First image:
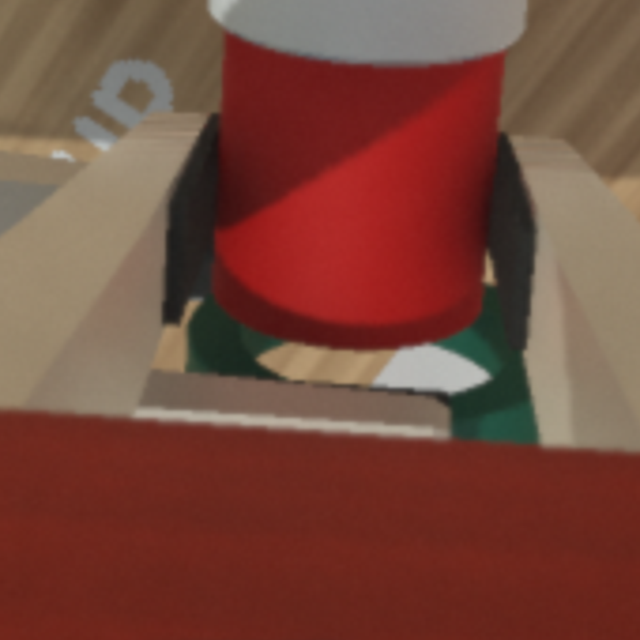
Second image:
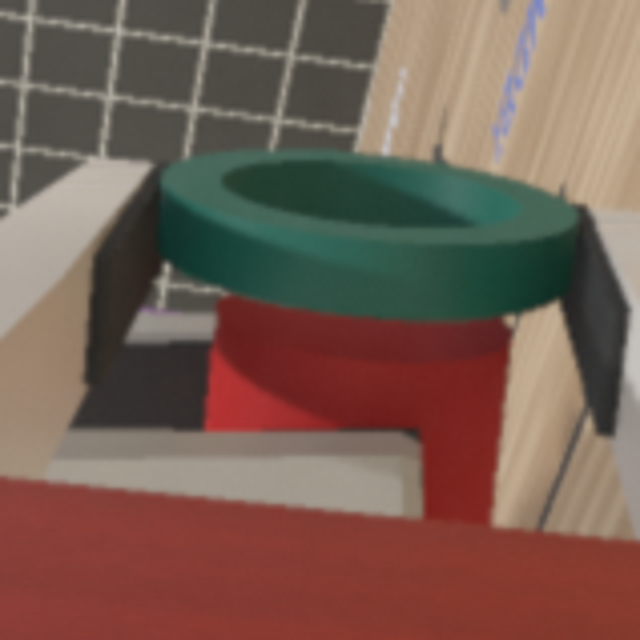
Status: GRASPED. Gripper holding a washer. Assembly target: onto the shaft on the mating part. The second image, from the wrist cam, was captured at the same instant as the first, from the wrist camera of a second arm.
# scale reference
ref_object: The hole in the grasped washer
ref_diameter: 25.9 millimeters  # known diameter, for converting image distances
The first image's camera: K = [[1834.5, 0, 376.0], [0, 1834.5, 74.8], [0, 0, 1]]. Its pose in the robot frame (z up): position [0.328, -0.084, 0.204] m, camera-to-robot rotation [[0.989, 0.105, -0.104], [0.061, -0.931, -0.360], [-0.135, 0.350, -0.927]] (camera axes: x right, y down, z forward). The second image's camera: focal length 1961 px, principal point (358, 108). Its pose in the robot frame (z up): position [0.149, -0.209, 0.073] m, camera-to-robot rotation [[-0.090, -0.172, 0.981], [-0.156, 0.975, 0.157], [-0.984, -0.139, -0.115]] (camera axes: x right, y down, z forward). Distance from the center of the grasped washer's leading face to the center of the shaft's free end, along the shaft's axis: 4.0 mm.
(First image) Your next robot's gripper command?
Move the washer 3.0 mm left and 0.6 mm away from the camera. Then slide it straight on.
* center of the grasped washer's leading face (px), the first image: (376, 333)
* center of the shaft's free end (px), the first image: (347, 290)
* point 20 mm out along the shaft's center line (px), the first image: (334, 477)
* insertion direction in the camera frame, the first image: [0.07, -0.95, -0.30]
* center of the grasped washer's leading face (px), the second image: (363, 263)
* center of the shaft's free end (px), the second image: (365, 317)
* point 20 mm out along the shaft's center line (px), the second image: (388, 88)
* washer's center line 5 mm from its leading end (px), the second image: (369, 207)
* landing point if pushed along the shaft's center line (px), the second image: (358, 307)
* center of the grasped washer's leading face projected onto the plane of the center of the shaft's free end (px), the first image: (379, 295)
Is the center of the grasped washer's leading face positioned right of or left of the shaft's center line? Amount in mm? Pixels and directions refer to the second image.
left, 0.6 mm
